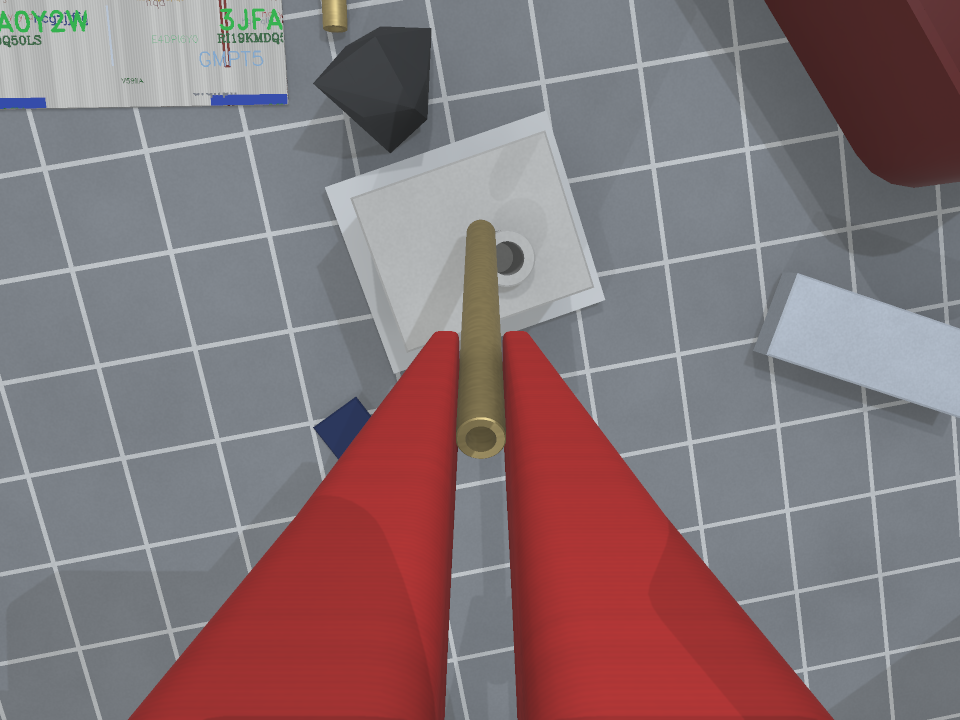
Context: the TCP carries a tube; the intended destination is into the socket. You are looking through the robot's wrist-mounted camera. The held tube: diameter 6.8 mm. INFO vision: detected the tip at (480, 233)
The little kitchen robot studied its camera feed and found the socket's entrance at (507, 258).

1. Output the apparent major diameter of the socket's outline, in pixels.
34 px

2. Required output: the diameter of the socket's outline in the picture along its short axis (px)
34 px

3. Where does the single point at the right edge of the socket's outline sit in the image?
(524, 258)

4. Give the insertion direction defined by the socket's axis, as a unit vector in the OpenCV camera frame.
[-0.06, -0.16, 0.99]

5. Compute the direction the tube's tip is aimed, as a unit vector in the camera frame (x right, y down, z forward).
[0.00, -0.49, 0.87]

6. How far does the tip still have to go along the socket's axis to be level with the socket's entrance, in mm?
Hard to tell when looking along the axis: probably 0 to 19 mm. A side view would settle it.

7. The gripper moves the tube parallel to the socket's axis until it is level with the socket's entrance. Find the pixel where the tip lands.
(480, 233)

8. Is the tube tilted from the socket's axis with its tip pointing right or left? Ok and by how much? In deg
right, 3°

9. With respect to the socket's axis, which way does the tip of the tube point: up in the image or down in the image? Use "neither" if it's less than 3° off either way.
up

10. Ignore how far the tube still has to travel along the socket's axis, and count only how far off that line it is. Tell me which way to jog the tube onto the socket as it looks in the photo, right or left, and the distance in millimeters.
Right, 6.5 millimeters

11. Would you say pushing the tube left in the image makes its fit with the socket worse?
Yes

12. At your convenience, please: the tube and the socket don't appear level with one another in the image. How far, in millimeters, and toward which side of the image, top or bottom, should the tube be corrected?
Toward the bottom, 5.8 mm

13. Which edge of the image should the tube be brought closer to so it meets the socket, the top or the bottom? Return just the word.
bottom

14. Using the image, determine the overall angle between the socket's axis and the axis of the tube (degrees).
21°
